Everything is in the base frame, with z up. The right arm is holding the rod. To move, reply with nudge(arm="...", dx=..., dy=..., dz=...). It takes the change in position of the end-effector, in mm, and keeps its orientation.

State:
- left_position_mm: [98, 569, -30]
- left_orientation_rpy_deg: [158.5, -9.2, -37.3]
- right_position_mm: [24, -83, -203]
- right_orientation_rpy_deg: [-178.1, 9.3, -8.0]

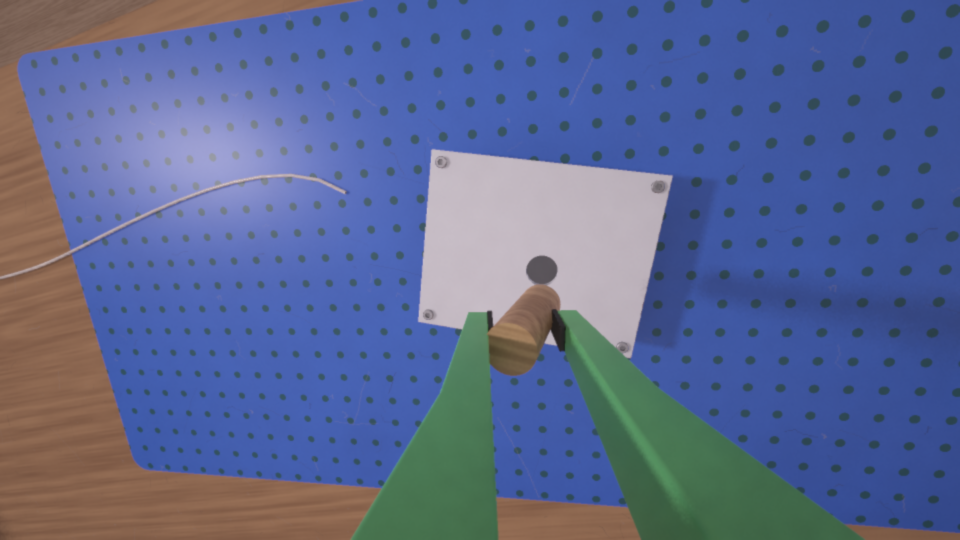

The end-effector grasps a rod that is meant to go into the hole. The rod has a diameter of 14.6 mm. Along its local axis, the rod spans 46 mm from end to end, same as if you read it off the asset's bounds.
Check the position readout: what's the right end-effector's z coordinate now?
-203

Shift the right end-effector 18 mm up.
nudge(arm="right", dx=0, dy=0, dz=18)
